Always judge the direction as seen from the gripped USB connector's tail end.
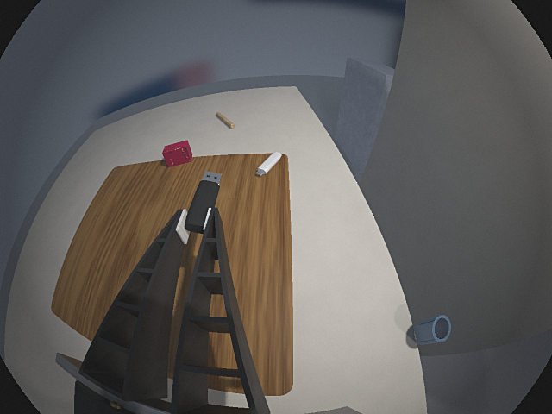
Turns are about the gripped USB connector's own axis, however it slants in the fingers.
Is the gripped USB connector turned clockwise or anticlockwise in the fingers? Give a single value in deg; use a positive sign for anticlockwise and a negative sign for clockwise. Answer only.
-19
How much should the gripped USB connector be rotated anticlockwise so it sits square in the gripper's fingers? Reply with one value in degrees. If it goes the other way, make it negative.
+19
